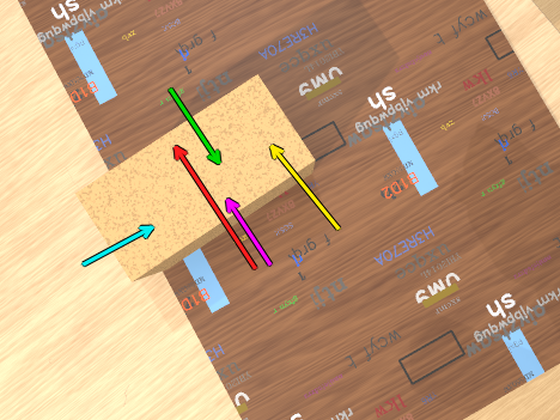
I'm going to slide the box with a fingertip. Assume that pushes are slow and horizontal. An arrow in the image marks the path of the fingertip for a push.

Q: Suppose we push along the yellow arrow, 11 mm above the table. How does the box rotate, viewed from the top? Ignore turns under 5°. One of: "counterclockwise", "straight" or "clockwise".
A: counterclockwise
